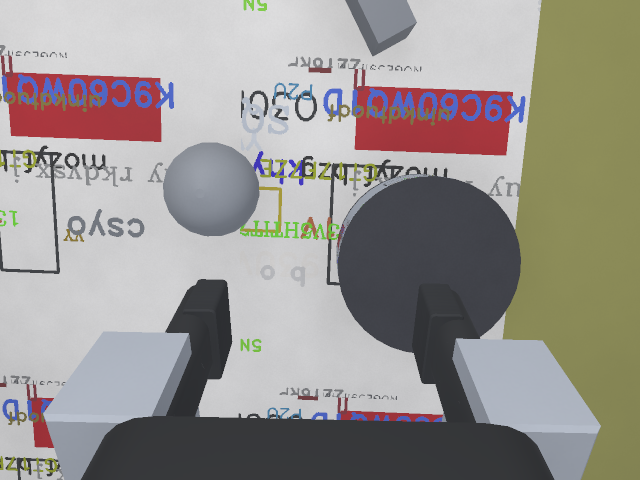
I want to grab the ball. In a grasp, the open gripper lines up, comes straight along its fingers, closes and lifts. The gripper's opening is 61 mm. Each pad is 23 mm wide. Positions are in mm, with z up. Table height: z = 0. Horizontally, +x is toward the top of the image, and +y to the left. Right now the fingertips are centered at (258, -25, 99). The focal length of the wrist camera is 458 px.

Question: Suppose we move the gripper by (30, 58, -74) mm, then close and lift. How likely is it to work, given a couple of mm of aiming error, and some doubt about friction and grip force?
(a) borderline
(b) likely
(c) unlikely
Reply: b
